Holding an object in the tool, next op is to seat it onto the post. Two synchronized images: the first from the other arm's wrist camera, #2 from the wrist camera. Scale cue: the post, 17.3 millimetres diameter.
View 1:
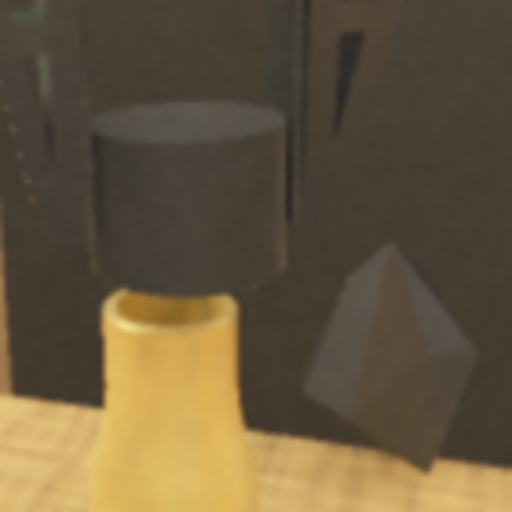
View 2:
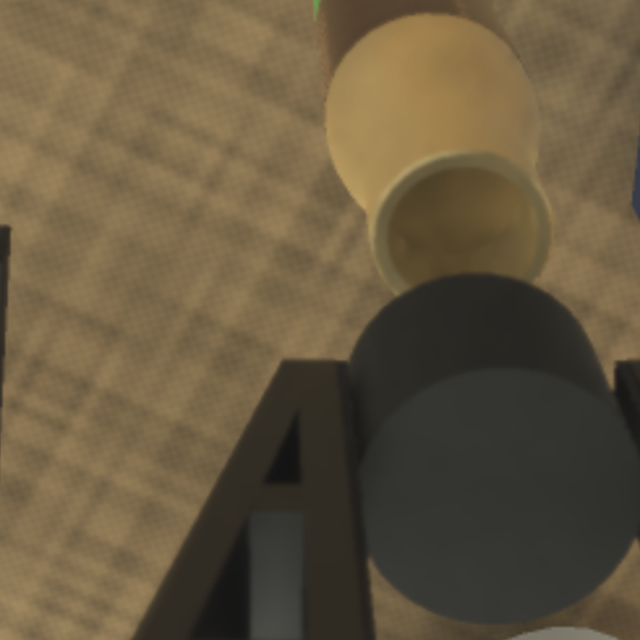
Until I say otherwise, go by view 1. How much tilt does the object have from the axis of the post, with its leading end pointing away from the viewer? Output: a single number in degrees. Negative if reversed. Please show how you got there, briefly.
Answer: If it were straight, the object would be seen about 69° from end-on
It's seen about 71° from end-on
Its tail end leans 71 - 69 = 2° away from the viewer, so its leading end points toward the viewer
Final answer: -2

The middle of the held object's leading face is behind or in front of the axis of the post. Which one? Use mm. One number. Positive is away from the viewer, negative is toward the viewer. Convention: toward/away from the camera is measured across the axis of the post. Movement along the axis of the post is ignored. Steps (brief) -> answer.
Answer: View 1: leading end at (187, 265), post at (169, 305)
View 2: leading end at (471, 388), post at (462, 236)
Let g be the gap along the axis, d the offset away from view 1's camera, and s the offset to the right in view 1
s ≈ 2.2 mm
In view 1 it looks 4.7 mm out along the axis: 0.92 g + 0.39 d = 4.7
In view 2 it looks 13.1 mm out along the axis: 0.44 g - 0.79 d + 0.42 s = 13.1
Solving: g = 9.4 mm, d = -10.2 mm
Final answer: -10.2
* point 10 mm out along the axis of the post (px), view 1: (168, 233)
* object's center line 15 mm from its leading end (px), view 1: (184, 142)
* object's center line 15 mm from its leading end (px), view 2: (495, 481)
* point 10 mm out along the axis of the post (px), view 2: (476, 286)
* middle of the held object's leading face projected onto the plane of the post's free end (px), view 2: (459, 336)
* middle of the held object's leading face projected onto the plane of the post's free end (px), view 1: (187, 337)

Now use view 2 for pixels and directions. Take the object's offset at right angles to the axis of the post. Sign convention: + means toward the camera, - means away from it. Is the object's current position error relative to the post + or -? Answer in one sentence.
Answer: The error is -.

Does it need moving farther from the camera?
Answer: No.

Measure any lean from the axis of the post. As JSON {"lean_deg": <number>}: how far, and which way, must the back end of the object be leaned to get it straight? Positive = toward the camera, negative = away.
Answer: {"lean_deg": -2}

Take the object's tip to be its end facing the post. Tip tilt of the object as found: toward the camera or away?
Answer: As found, the tip is tilted 2° away from the camera.
